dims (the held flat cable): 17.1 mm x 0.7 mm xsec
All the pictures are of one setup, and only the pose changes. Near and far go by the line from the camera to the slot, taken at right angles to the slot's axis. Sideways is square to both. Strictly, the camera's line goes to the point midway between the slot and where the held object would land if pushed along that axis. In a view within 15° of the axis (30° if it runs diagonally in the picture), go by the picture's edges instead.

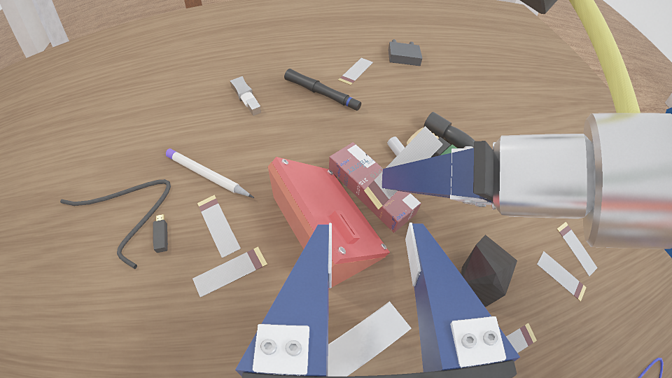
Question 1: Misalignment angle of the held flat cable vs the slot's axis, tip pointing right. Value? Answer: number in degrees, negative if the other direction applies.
0
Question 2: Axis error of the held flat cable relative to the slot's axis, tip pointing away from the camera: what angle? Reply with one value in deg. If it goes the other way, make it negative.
0
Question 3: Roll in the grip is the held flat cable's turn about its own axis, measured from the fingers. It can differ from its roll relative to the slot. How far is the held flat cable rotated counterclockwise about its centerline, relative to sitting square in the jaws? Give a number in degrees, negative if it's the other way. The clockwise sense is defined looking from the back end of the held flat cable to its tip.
0
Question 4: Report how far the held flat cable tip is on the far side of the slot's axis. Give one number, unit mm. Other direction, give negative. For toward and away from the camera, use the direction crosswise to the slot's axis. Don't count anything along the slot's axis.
0
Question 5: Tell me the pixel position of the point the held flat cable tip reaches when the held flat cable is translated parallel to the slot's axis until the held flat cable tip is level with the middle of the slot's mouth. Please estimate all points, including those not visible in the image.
x=347, y=223

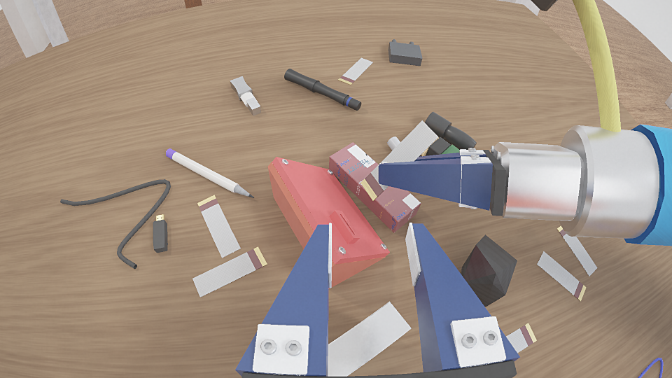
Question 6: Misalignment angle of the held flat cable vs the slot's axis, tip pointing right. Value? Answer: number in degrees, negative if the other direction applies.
-1
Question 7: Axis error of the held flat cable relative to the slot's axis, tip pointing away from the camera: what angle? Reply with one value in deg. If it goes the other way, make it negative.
-3
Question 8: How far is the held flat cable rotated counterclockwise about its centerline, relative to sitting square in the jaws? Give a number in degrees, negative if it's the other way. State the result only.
-31
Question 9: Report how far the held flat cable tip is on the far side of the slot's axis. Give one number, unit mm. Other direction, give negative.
+3
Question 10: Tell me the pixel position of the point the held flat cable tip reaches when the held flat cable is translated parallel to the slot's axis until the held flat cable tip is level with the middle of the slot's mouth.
x=342, y=216

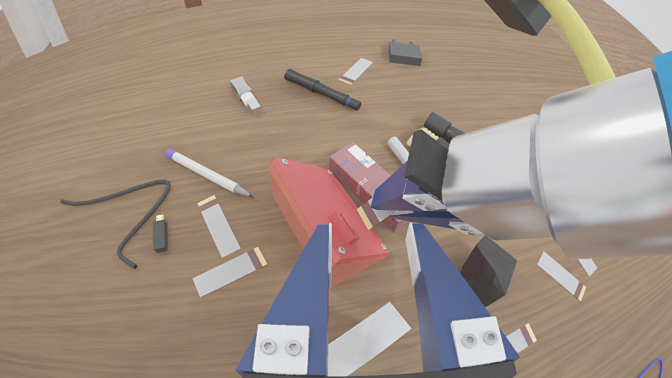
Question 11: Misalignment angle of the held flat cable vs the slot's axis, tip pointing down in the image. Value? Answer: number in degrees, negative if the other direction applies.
-8
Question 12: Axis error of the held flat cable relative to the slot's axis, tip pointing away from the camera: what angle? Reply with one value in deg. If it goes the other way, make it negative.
-2
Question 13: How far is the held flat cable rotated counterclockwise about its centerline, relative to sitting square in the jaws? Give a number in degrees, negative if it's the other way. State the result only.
+29
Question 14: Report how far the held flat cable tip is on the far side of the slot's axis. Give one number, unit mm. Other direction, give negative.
+2
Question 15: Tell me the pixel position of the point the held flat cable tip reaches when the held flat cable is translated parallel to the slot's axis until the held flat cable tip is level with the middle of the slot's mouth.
x=353, y=228
